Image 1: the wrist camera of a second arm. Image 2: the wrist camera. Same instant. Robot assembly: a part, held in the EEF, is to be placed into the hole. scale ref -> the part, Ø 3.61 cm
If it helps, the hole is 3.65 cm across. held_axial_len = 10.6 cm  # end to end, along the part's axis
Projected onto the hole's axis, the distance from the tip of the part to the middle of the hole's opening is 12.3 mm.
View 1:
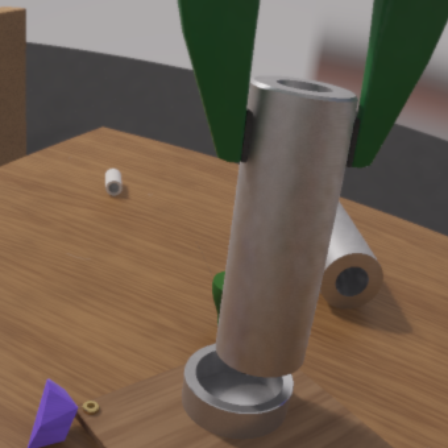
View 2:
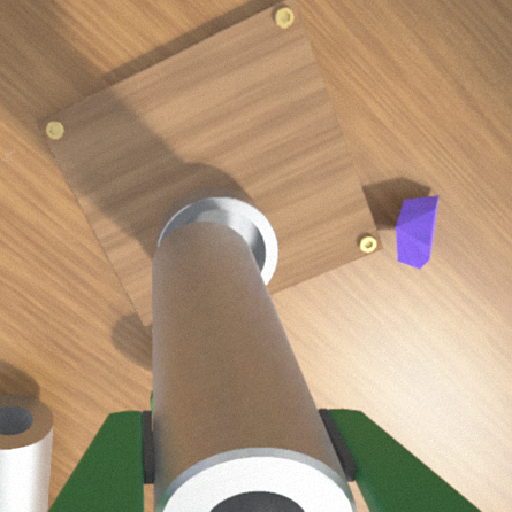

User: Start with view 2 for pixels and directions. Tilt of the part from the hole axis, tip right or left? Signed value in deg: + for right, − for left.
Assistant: 1
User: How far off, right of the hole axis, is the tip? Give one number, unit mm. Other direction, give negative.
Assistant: -6.4
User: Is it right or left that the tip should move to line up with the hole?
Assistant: right
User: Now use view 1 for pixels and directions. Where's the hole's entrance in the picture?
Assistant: [239, 375]
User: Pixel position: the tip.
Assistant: [260, 350]
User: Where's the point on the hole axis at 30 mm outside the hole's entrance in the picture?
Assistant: [251, 314]
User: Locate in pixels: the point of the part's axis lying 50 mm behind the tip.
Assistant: [280, 236]
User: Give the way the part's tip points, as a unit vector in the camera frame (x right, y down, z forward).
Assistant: [-0.09, 0.80, 0.59]
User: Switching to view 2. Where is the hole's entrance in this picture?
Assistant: [217, 256]
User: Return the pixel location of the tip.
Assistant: [202, 268]
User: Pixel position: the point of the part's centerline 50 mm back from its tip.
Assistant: [219, 350]
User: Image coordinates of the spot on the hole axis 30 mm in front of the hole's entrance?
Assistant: [228, 289]
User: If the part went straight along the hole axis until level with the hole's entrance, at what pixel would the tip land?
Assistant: [199, 256]
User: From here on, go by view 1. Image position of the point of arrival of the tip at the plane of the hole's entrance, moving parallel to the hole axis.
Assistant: [255, 374]
